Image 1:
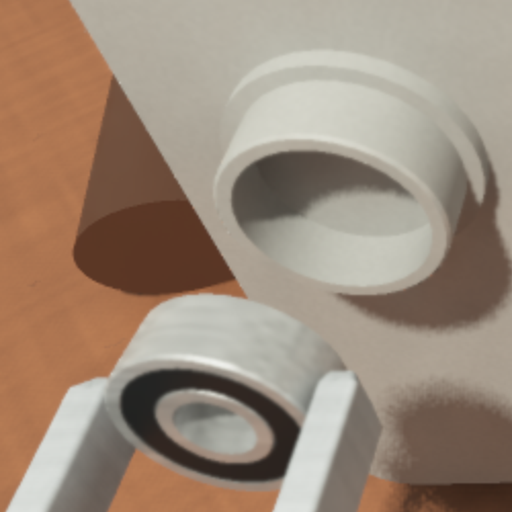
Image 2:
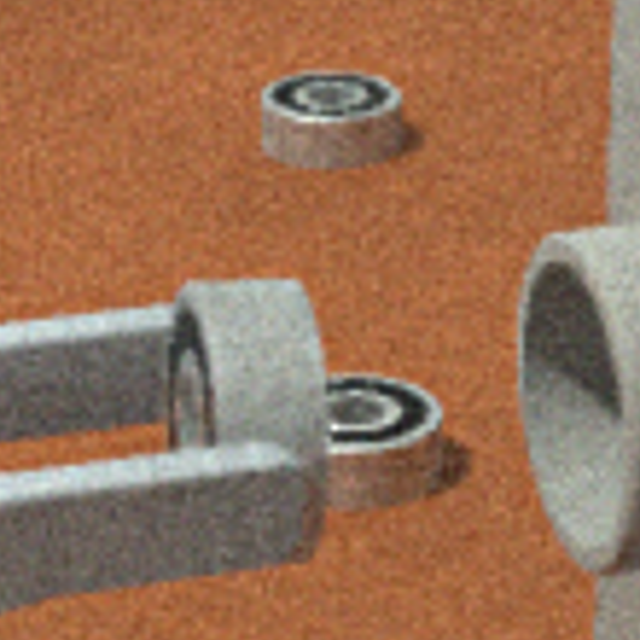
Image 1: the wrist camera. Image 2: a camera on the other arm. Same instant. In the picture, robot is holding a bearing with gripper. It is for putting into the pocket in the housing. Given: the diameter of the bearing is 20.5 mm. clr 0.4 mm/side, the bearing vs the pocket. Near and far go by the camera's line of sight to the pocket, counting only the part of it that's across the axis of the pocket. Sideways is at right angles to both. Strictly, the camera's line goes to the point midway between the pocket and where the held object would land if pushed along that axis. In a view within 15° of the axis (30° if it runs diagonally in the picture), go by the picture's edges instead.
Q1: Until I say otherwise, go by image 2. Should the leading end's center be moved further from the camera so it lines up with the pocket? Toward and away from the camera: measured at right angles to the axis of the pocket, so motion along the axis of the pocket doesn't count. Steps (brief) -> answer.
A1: Image 2: leading end at (296, 420), pocket at (571, 405)
Image 1: leading end at (247, 366), pocket at (333, 221)
Let g be the gap along the axis, d the offset away from image 2's camera, and s the offset downward in image 2
s ≈ -1.5 mm
In image 2 it looks 19.7 mm out along the axis: 0.95 g + 0.32 d = 19.7
In image 1 it looks -2.6 mm across the axis (right is positive): -0.51 d + 0.86 s = -2.6
Solving: g = 19.9 mm, d = 2.6 mm
=> no
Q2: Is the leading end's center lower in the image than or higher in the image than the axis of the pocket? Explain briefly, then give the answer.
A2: Leading end at (296, 420), pocket at (571, 405)
Gap along the axis ≈ 19.9 mm
Pushed straight in, it lands at (557, 386)
Its miss has a component of 20.1 px toward the top of the picture
Scale that way ≈ 13.75 px/mm
Offset = 20.1 / 13.75 = 1.5 mm
=> higher
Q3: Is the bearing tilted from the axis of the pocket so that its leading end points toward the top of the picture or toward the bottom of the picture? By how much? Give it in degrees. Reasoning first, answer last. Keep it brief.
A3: Leading end at (296, 420)
10 mm back along its center line: (159, 427)
If it were straight, that would be at (161, 438)
The difference has a component of 10.9 px toward the top of the picture
At about 14.09 px/mm, that's 10.9 / 14.09 = 0.8 mm
Its rear end leans asin(0.8 / 10) = 5° that way, so its leading end points toward the bottom of the picture
=> 5° down
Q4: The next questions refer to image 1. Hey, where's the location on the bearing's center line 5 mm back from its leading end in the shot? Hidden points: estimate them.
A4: (226, 405)
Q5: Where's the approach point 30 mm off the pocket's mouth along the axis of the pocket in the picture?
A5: (244, 452)
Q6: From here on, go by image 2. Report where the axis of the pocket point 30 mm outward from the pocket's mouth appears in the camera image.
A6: (169, 458)
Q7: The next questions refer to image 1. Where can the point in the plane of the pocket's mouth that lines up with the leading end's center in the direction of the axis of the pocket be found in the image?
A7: (305, 222)
